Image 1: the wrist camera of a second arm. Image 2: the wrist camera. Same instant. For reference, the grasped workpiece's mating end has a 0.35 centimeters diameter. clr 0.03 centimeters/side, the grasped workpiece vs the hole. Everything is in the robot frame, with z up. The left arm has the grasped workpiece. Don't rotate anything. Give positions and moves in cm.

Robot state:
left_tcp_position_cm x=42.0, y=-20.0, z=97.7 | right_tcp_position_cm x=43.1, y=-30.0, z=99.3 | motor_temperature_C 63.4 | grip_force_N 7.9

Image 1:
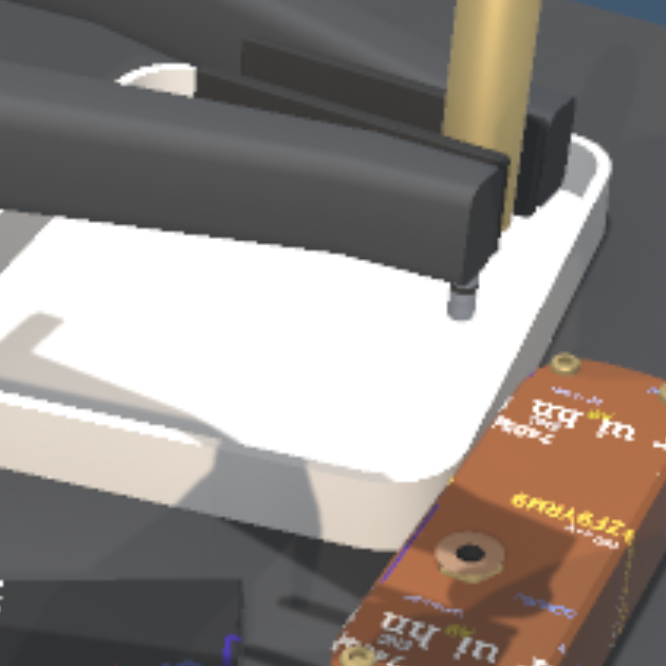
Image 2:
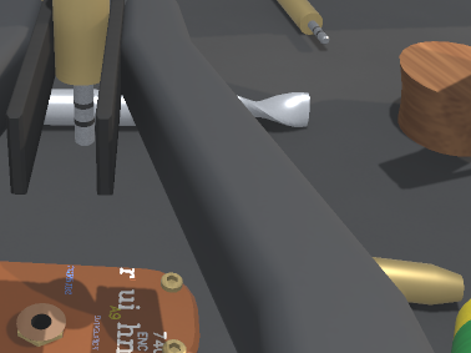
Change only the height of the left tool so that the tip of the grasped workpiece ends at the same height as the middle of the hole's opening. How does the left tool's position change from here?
x=0.0, y=0.0, z=-4.3
